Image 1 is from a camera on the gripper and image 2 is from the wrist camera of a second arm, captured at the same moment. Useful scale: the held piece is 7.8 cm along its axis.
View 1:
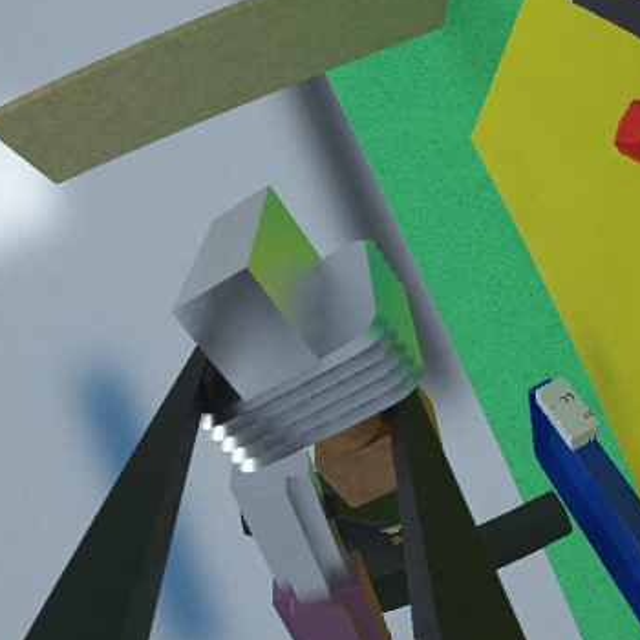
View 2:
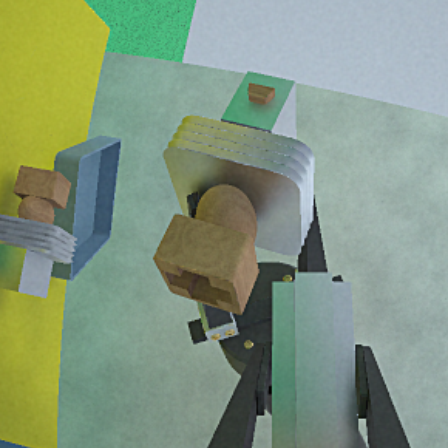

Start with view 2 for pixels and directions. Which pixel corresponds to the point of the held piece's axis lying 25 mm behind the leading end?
(225,228)

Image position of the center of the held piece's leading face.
(198,288)

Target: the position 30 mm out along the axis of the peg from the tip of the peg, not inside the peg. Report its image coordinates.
(309,210)

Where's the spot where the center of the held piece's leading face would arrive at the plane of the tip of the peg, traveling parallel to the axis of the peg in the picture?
(197,300)

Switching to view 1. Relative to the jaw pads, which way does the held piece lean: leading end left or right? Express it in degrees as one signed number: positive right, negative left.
36.9

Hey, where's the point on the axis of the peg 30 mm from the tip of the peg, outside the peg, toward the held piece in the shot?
(237,392)

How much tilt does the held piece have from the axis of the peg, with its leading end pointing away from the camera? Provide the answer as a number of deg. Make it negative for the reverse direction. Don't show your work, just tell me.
-4.0

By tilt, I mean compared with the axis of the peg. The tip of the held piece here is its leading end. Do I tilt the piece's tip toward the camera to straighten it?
No.

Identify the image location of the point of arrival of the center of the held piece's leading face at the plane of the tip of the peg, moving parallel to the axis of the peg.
(396,465)

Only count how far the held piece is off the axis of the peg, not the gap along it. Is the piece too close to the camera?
Yes.

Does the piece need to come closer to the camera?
No.

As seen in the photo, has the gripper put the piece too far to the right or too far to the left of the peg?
It has put it too far to the right.

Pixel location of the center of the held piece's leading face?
(393,453)

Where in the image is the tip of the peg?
(268,468)

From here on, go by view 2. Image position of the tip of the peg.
(311,289)

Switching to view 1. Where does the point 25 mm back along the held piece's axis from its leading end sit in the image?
(346,395)

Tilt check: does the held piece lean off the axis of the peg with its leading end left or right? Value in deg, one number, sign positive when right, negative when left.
18.0

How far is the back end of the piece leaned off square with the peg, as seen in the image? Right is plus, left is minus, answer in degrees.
-18.0°

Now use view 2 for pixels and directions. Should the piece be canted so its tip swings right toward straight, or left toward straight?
Right

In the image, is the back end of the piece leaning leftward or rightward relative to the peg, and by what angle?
Rightward, 18.3°
